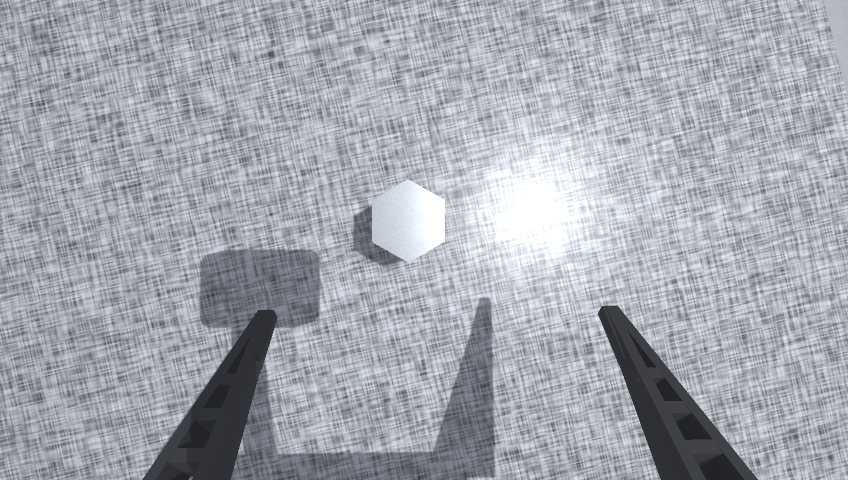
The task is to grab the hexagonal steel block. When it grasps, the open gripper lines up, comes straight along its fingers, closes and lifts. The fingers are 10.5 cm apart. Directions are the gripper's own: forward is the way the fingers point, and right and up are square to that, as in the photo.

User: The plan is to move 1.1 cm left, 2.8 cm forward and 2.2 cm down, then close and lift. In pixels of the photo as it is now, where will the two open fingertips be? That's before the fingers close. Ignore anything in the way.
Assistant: (281, 286) and (532, 283)

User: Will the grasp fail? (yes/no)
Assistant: yes

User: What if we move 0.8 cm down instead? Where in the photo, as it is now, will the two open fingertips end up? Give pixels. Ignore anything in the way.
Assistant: (283, 327) and (591, 323)

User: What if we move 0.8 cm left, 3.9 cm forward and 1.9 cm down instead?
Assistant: (292, 263) and (535, 260)

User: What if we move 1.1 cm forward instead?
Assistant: (284, 287) and (588, 283)

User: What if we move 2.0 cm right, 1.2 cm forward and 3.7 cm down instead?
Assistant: (356, 340) and (607, 336)

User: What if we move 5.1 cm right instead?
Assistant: (432, 311) and (753, 307)

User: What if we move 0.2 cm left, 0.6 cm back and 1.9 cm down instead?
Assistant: (279, 358) and (581, 354)

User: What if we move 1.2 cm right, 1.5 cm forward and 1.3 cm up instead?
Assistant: (313, 250) and (631, 246)

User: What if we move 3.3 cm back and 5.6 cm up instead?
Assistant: (120, 286) and (787, 278)
